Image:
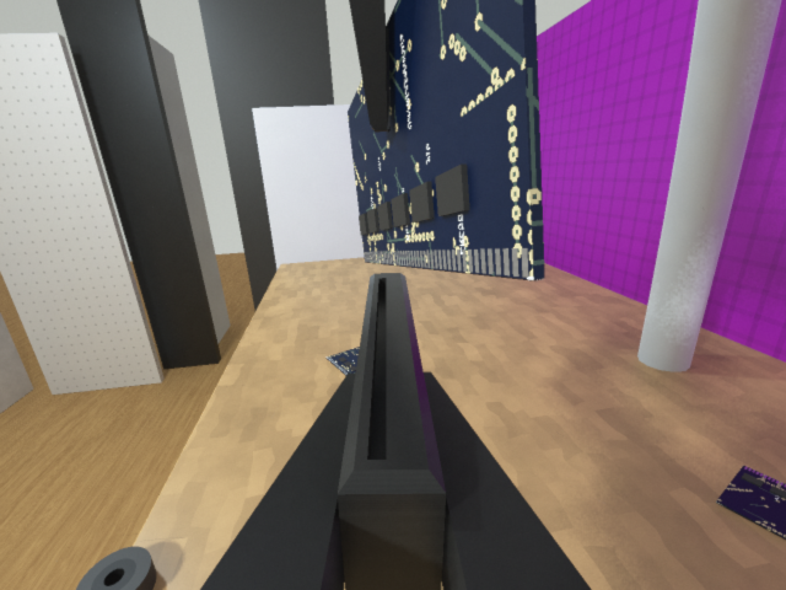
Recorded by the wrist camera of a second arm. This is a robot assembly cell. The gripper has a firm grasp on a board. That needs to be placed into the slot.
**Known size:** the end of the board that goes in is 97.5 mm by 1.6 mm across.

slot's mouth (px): [380, 327]
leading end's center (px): [409, 266]
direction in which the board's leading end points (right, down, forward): [0.11, 0.98, 0.17]
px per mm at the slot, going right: 3.7
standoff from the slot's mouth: 17.4 mm
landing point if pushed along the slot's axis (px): [409, 331]
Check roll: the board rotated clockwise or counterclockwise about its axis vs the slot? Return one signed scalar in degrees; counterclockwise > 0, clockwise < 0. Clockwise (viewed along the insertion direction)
16
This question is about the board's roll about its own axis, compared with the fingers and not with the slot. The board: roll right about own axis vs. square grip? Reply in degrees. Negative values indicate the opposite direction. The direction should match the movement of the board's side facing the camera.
15
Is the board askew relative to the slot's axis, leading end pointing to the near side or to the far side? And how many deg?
10° to the near side
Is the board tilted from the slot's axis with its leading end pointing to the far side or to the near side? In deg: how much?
10° to the near side
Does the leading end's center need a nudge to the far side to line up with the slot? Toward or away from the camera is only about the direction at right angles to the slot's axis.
yes
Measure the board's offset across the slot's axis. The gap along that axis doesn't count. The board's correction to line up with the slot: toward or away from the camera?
Away
